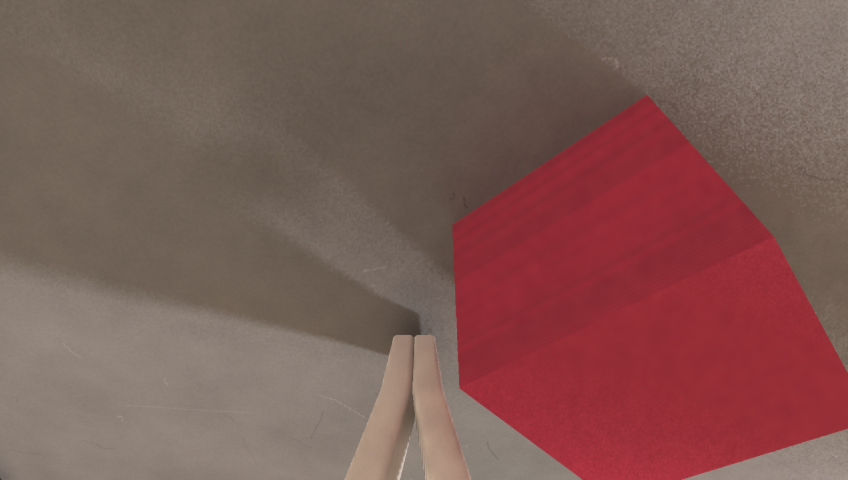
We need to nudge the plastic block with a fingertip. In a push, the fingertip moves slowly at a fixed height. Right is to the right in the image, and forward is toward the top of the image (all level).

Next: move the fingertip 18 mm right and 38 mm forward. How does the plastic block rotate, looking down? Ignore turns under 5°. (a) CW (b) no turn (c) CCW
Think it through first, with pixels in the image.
The push goes from [415, 355] to [494, 248].
In the image, it goes mostly up.
The center of mass is at [628, 307]. Projected to the push's height, it's at [605, 253].
The push's line passes left of the center of mass.
Pushing up, left of the center of mass, turns it clockwise.
Answer: a
